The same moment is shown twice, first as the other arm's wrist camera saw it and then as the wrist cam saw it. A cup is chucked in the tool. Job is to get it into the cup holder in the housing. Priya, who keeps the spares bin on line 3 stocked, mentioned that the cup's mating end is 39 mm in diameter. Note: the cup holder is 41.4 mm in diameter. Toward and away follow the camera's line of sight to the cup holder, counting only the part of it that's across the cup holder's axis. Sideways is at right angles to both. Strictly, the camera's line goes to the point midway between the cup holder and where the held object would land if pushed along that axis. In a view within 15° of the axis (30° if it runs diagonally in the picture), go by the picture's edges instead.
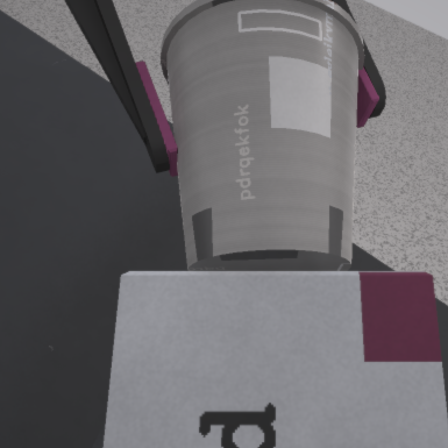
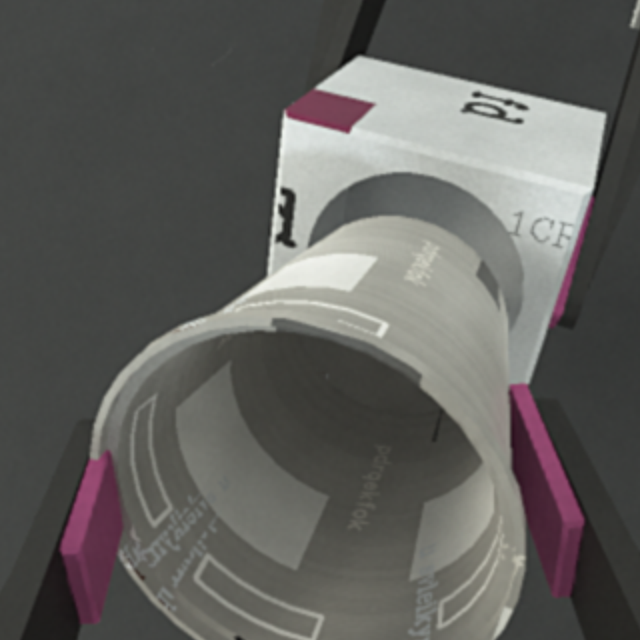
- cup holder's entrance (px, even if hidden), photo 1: (271, 304)
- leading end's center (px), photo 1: (269, 270)
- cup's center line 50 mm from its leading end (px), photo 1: (263, 84)
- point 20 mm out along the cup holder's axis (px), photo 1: (271, 223)
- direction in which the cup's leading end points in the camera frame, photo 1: [0.04, 0.98, -0.19]
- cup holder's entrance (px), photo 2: (410, 278)
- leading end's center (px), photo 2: (396, 320)
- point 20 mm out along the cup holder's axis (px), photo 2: (380, 333)
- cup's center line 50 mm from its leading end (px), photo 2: (308, 493)
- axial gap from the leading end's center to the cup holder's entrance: 9.3 mm
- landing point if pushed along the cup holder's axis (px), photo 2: (409, 296)
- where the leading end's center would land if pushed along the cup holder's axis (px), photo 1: (269, 308)
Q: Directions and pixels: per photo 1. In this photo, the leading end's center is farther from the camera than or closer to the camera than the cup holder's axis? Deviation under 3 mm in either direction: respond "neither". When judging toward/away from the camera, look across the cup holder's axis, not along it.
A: farther
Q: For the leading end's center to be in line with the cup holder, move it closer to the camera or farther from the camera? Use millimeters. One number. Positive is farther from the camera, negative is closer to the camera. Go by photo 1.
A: -3.8
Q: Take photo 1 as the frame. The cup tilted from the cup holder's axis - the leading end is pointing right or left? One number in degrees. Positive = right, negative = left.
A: 2
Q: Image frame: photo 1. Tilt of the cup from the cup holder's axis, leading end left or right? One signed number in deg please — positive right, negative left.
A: 2
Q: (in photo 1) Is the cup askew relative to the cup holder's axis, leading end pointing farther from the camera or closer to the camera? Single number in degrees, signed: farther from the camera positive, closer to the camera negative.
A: 6
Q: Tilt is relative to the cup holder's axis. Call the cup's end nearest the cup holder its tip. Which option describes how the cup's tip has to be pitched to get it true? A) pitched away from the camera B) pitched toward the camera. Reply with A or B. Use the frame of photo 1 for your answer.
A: B
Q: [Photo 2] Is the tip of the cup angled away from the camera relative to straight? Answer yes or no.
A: yes
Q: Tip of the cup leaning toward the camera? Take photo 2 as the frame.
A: No
